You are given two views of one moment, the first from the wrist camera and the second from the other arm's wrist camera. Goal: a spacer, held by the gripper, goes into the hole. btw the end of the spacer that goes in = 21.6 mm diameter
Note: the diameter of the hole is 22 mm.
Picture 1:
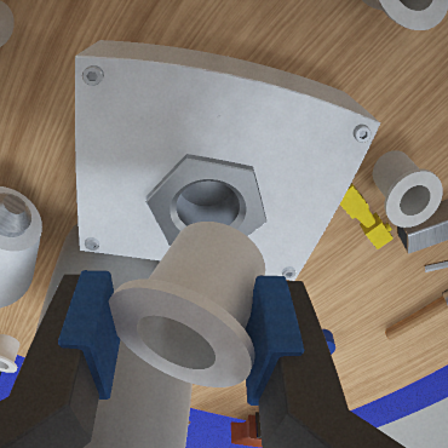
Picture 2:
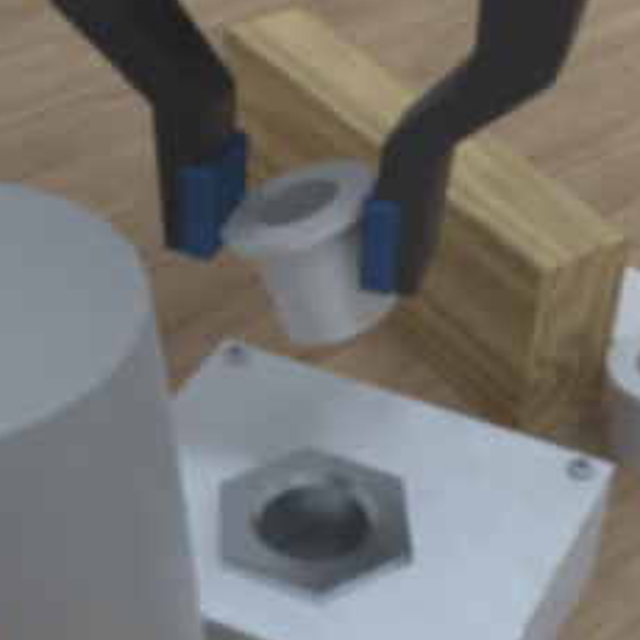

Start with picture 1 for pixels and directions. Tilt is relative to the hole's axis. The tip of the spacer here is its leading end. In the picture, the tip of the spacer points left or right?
right
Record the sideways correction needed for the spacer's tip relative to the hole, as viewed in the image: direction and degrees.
Left, 22°
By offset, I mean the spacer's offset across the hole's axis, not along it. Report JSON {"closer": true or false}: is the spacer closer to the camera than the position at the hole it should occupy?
{"closer": true}
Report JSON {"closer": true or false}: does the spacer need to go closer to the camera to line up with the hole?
{"closer": false}
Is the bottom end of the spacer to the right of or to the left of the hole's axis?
right
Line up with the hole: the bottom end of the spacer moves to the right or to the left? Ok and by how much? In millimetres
left, 2 mm
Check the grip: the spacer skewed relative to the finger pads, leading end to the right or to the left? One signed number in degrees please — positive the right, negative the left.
22
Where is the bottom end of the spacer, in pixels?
(218, 261)
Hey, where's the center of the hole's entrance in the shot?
(208, 211)
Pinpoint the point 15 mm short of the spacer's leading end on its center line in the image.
(193, 310)
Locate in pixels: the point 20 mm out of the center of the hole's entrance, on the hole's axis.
(210, 252)
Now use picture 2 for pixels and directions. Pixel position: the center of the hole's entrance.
(314, 515)
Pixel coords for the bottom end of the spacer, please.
(341, 311)
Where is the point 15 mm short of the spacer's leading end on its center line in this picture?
(313, 242)
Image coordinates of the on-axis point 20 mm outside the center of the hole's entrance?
(315, 438)
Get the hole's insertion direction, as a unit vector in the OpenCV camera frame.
[-0.02, 0.72, 0.69]
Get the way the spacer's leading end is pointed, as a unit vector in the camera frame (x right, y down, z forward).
[0.34, 0.75, 0.57]
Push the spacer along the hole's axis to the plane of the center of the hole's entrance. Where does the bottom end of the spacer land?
(336, 466)
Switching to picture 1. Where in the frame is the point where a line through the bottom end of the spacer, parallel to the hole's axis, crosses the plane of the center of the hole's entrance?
(210, 172)
